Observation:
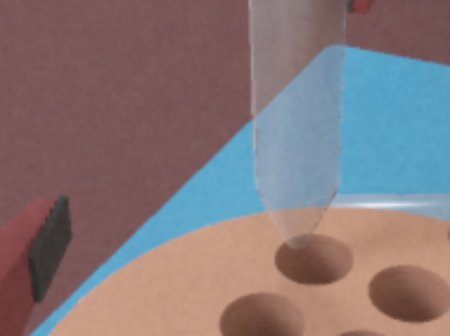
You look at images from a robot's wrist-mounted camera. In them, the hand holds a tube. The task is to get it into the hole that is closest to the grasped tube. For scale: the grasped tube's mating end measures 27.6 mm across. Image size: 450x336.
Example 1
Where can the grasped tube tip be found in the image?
(297, 242)
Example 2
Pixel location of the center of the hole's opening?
(314, 258)
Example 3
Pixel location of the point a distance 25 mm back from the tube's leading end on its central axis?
(297, 183)
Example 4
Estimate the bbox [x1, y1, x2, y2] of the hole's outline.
[274, 234, 353, 285]
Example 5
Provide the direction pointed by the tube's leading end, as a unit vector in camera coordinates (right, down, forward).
[0.03, 0.83, 0.56]
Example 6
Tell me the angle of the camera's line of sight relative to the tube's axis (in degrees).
51°
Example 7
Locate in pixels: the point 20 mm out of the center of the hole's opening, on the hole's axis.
(314, 214)
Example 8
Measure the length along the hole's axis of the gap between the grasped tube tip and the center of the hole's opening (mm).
10.7 mm
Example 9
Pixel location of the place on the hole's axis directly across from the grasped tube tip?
(314, 235)
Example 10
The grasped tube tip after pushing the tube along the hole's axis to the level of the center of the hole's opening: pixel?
(297, 266)
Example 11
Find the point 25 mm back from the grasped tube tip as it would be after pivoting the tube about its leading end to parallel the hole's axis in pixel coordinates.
(297, 183)
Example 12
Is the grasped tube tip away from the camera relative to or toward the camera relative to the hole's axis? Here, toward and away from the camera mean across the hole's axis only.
Toward
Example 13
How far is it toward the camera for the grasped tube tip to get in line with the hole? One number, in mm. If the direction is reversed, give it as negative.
-4.2
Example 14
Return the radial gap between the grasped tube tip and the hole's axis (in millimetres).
7.3 mm
